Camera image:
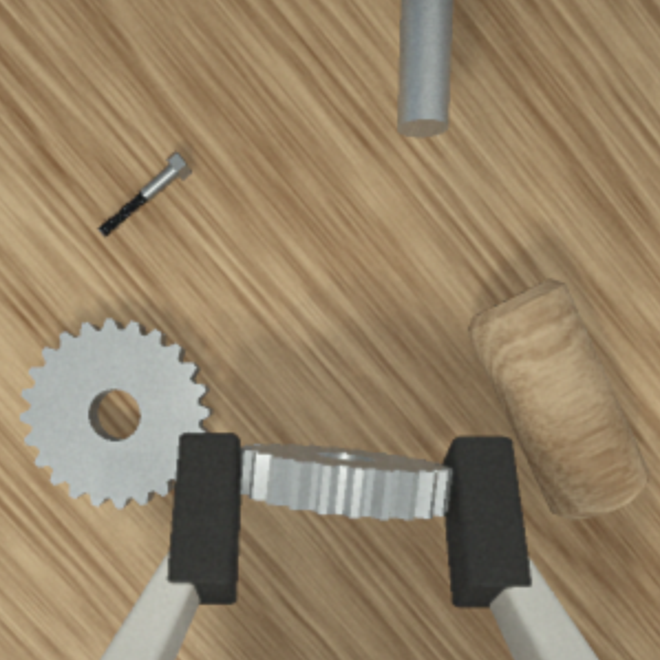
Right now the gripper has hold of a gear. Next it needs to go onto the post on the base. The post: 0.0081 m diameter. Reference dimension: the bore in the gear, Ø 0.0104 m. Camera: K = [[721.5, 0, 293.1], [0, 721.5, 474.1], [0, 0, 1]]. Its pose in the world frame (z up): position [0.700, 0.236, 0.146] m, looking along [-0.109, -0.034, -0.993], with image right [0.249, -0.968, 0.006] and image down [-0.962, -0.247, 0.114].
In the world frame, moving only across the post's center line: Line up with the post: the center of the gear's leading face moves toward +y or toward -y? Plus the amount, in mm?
-y, 10.1 mm
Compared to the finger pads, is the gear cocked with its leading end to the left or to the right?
right
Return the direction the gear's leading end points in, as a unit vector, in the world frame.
[0.99, 0.15, 0.01]
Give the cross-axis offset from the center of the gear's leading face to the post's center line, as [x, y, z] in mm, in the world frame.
[2.5, -10.1, 7.3]
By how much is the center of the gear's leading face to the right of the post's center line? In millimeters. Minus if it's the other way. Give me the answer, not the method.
-11.3
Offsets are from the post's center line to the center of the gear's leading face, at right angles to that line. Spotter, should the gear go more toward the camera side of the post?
Yes
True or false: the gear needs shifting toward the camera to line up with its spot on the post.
True
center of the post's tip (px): (422, 128)
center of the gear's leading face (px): (345, 456)
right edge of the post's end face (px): (448, 127)
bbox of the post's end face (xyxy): [396, 119, 448, 137]
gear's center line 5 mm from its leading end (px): (342, 484)
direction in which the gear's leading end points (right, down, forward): [0.10, -0.99, -0.12]
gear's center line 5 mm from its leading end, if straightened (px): (345, 484)
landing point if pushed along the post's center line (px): (353, 143)
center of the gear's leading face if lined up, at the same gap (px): (411, 461)
